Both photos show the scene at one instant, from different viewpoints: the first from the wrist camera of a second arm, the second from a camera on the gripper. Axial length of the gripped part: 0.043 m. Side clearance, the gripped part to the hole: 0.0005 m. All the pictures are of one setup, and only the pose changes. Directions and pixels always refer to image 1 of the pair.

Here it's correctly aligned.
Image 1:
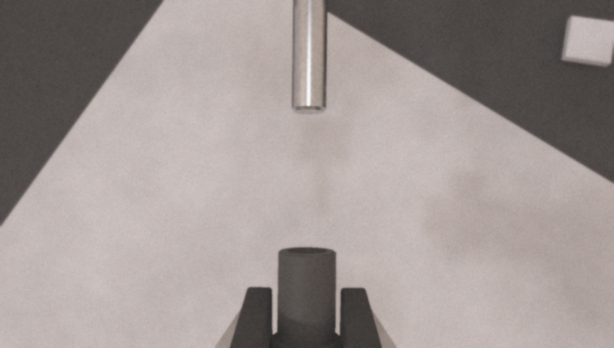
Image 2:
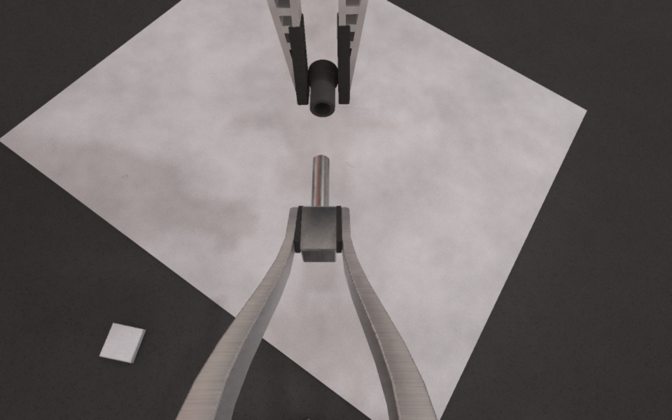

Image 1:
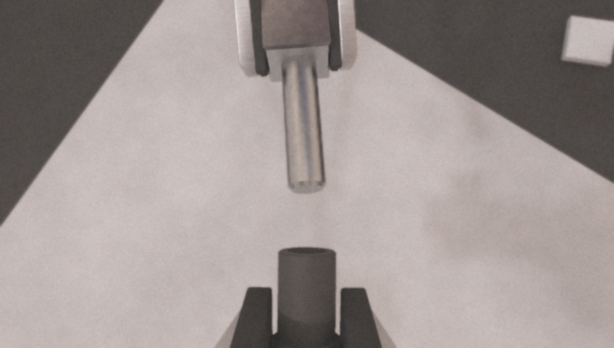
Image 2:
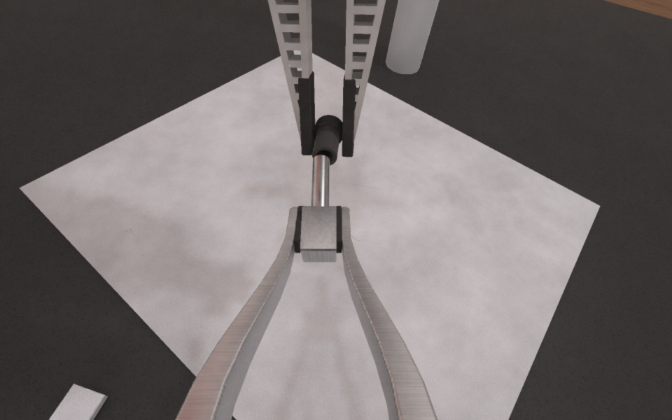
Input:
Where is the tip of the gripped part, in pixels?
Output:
(307, 189)
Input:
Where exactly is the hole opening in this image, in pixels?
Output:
(307, 250)

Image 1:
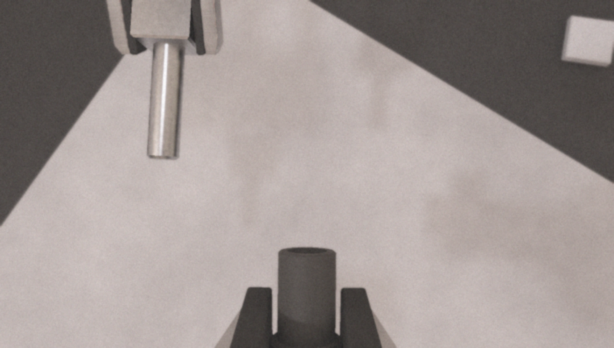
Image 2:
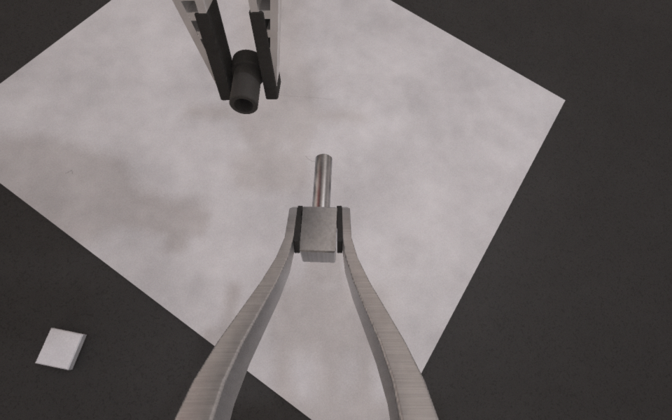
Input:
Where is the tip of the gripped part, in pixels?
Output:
(163, 159)
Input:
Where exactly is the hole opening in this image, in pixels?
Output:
(307, 250)

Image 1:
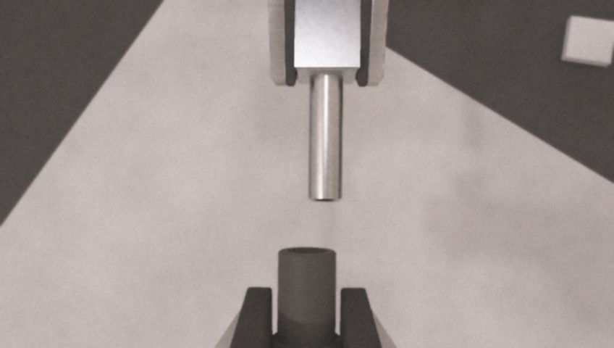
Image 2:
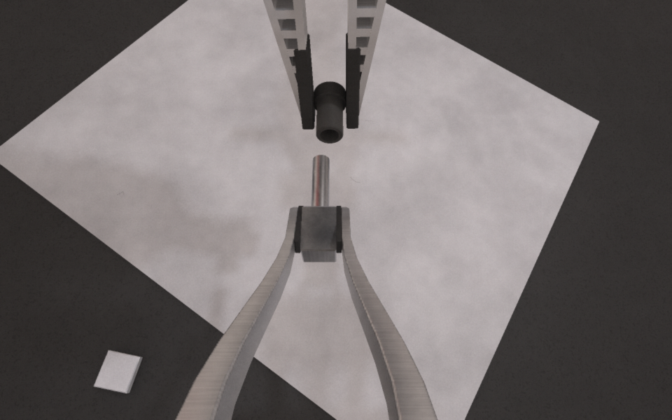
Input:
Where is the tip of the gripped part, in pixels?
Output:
(325, 201)
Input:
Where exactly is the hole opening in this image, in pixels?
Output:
(307, 250)

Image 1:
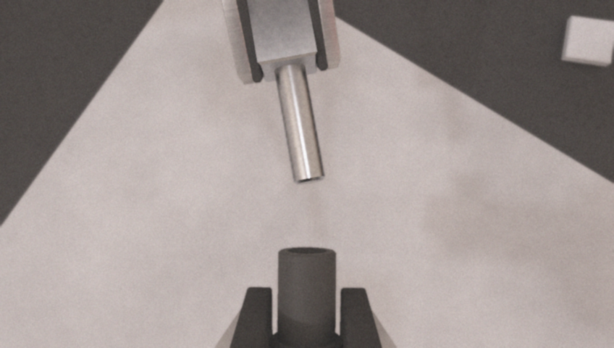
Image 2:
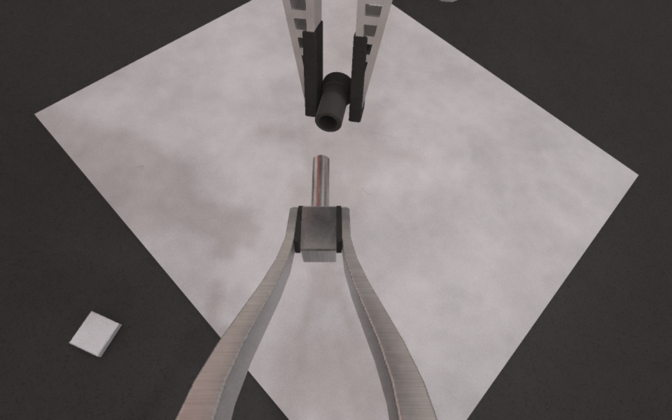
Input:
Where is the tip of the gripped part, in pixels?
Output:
(309, 182)
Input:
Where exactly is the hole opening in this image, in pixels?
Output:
(307, 250)
